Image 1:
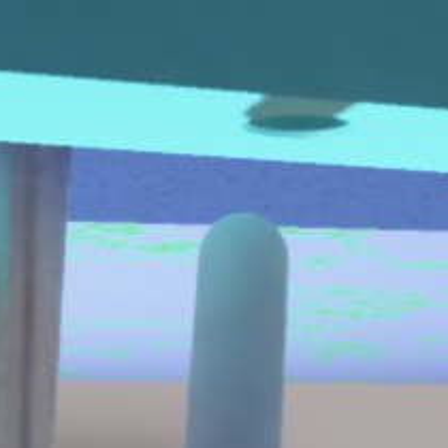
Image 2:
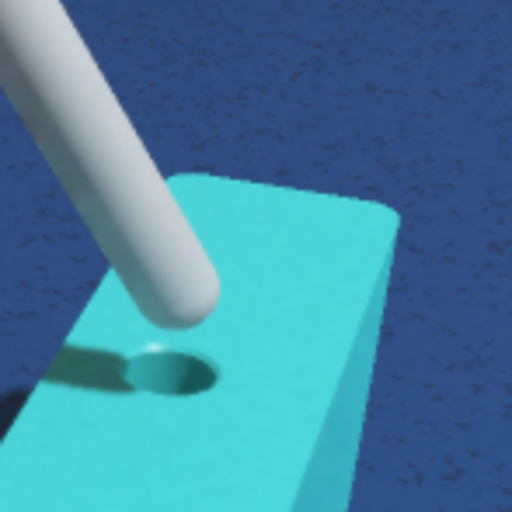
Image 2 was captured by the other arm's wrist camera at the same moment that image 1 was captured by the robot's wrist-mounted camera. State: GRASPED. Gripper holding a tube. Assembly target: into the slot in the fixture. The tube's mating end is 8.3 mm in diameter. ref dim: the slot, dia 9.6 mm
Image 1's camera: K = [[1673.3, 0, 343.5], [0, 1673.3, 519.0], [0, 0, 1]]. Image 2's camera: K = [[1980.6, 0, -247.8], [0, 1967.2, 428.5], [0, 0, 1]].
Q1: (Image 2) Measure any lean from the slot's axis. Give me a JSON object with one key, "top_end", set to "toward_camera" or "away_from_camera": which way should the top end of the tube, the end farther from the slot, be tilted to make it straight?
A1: {"top_end": "away_from_camera"}
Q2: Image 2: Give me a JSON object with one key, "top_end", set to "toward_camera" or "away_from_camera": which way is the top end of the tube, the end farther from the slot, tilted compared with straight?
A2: {"top_end": "toward_camera"}
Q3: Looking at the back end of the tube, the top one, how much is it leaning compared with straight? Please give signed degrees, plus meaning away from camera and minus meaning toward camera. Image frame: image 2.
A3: -9°
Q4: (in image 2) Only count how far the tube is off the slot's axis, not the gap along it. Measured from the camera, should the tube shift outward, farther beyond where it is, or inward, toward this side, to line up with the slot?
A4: Outward
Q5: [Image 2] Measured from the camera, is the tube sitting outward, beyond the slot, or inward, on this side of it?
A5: Inward
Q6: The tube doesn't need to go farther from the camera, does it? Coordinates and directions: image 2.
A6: Yes, it does.
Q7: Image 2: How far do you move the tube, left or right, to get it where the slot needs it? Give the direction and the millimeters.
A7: 1.9 mm left
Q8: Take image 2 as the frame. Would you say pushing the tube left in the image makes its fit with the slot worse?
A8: No
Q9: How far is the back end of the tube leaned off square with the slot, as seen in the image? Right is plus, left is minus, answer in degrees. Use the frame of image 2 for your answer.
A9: -31°
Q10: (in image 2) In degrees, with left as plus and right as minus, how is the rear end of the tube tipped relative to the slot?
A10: +31°
